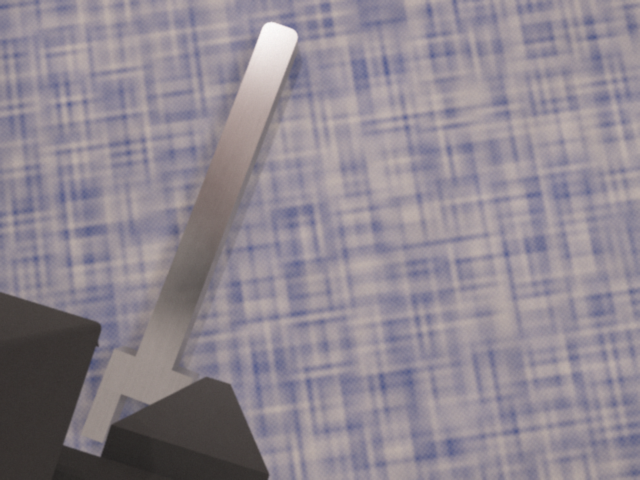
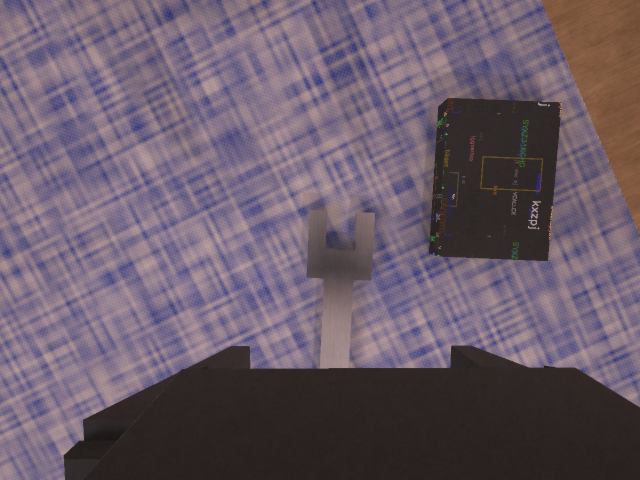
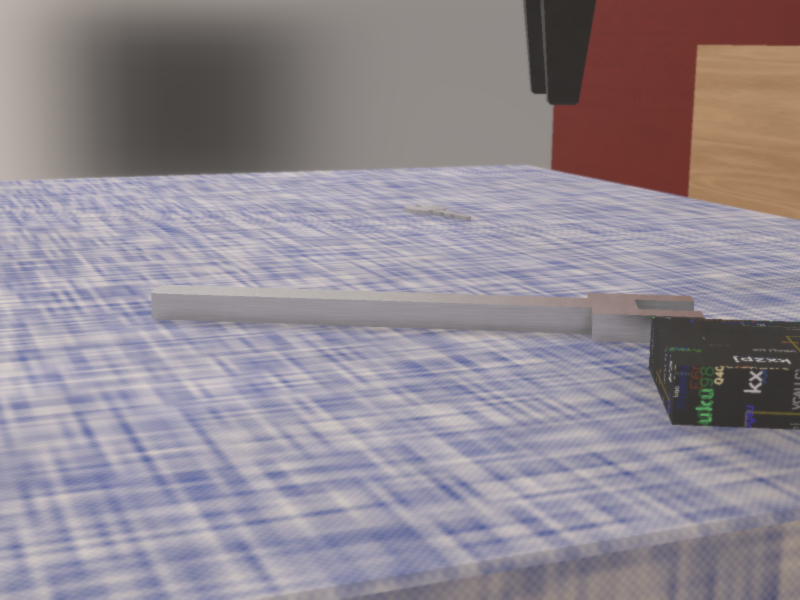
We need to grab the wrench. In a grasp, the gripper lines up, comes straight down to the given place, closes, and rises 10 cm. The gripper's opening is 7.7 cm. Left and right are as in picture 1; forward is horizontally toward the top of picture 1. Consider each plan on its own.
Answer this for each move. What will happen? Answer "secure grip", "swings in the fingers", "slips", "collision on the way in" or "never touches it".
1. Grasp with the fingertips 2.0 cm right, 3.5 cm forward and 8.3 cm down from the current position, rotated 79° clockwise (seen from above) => collision on the way in
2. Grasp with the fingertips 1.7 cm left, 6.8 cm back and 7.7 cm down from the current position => never touches it
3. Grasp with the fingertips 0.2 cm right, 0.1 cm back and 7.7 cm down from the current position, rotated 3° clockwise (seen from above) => secure grip
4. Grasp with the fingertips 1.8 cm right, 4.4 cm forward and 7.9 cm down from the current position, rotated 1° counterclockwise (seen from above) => secure grip
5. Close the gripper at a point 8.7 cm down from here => collision on the way in
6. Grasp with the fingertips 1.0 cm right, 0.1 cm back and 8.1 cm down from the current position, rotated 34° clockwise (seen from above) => swings in the fingers
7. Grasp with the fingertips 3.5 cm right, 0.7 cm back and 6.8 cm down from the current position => never touches it
